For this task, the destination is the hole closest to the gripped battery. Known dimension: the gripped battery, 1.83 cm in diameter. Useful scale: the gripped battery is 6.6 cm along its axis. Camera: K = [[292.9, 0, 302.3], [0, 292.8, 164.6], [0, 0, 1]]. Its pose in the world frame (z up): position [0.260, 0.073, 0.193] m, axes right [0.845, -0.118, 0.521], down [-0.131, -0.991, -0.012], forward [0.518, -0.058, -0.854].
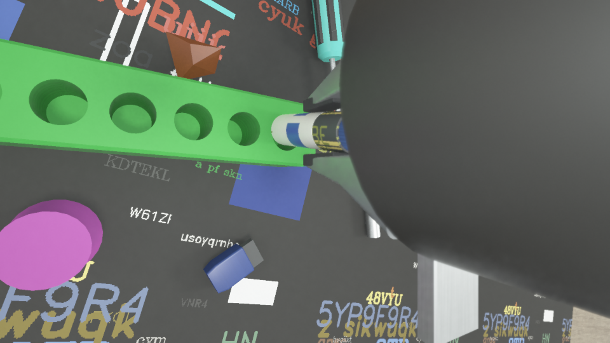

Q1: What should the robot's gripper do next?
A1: Swing the gripped battery's tail end 7° toward the top of the picture and 3° away from the viewer, pivoting on its leading end. Shift the gripped battery 3.3 mm toward the bottom of the picture and 1.1 mm away from the viewer. Then guide it straight in.

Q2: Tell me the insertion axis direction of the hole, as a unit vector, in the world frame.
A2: [0.00, 0.00, -1.00]

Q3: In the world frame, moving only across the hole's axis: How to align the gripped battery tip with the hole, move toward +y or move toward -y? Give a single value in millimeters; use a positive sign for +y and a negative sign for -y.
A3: -3.2

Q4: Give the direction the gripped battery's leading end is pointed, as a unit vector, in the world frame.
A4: [0.04, 0.13, -0.99]
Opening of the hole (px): x=286, y=135
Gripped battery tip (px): x=284, y=129
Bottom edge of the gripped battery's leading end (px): x=287, y=144
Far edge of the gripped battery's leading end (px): x=297, y=127
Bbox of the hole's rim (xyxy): [272, 119, 300, 150]
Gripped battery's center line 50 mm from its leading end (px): x=333, y=131
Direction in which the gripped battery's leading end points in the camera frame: [-0.50, -0.12, 0.86]
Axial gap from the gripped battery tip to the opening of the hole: 1.2 mm
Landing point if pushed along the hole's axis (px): x=283, y=130
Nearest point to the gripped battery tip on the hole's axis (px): x=287, y=134
